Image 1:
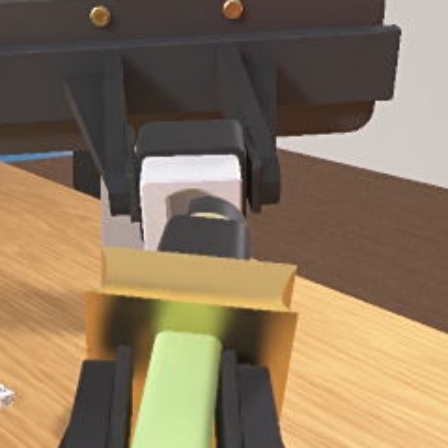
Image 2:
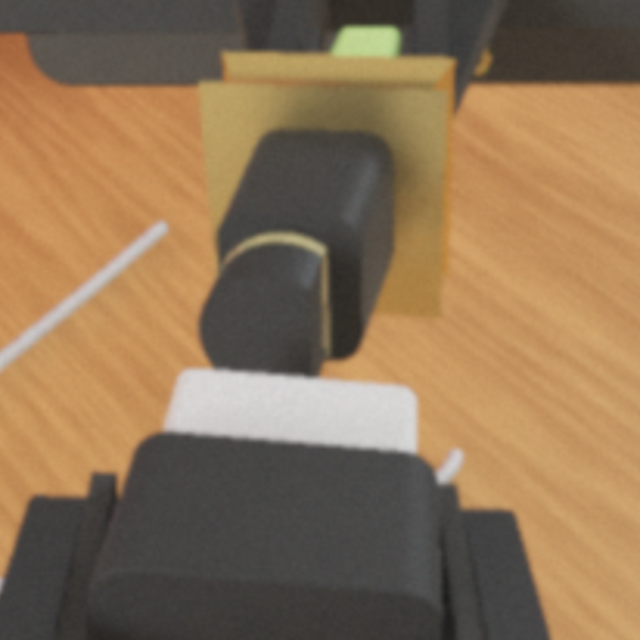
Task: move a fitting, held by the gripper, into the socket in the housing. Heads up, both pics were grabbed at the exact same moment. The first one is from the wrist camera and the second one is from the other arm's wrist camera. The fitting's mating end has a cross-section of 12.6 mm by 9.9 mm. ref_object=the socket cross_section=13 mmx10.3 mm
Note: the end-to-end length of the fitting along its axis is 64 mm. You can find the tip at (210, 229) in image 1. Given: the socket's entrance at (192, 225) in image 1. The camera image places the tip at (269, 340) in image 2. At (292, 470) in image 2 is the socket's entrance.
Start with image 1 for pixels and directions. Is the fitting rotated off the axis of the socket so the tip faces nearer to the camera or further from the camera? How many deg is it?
nearer, 1.0°
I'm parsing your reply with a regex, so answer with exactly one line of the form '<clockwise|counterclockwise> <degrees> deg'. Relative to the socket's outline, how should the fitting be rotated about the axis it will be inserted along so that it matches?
counterclockwise 5.3 deg
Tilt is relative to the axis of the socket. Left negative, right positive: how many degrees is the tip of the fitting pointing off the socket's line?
6.0°
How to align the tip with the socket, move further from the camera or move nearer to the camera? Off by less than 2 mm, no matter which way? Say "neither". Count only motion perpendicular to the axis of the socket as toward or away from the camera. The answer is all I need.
further
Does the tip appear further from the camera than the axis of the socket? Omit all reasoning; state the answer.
no
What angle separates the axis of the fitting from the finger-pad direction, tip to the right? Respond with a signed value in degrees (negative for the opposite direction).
+5.9
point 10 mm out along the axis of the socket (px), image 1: (192, 253)
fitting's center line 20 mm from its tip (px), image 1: (198, 299)
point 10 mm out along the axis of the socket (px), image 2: (302, 398)
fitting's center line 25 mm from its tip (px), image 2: (319, 217)
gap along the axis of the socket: 10.7 mm
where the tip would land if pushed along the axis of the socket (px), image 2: (255, 414)
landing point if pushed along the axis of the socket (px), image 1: (208, 199)
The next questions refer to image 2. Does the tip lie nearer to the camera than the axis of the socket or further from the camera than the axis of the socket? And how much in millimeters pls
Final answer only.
nearer, 4.7 mm
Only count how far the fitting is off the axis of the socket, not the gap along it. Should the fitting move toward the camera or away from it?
away
